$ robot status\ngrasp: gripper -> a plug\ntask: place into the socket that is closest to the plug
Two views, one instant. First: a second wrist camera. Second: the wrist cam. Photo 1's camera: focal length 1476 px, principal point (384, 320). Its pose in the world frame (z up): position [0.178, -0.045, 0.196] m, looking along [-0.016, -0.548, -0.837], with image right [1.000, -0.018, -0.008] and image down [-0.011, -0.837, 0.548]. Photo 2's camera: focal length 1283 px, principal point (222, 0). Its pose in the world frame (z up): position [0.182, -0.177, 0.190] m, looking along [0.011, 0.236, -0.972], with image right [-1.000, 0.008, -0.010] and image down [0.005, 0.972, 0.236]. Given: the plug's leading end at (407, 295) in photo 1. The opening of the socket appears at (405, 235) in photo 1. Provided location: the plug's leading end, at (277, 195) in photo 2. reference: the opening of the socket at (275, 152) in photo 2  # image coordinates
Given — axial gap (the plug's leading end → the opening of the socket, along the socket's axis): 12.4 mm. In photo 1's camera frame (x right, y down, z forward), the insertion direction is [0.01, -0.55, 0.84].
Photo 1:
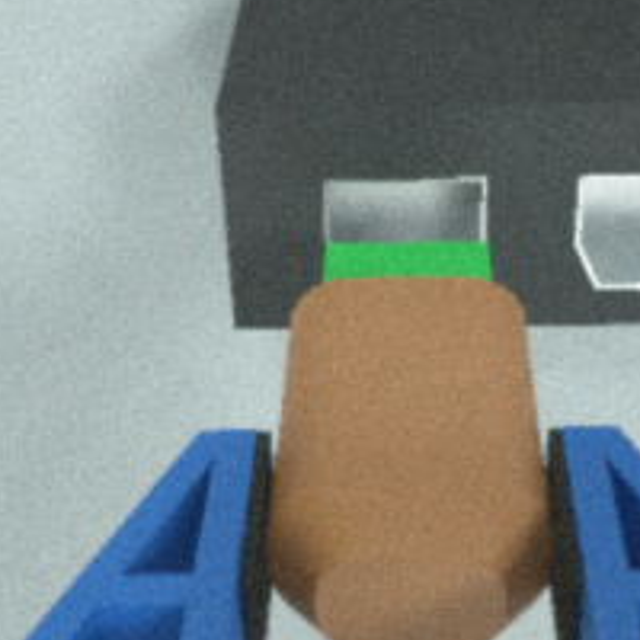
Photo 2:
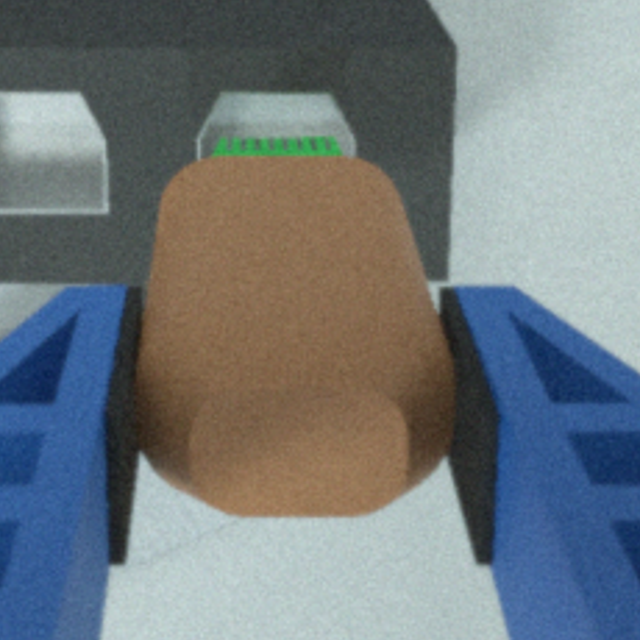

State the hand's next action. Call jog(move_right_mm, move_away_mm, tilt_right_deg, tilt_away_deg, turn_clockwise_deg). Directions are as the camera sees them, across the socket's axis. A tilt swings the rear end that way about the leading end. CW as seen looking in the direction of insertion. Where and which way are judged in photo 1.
jog(-0.2, 0.1, 0, 0, 0)
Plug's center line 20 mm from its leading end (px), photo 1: (408, 410)
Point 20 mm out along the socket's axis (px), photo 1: (405, 336)
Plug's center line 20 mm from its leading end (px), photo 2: (284, 284)
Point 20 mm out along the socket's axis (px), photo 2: (282, 225)
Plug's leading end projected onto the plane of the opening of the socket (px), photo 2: (273, 153)
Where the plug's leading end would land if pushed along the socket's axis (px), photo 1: (406, 235)

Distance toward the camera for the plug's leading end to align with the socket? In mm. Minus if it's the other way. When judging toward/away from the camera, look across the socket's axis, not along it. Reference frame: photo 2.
0.0
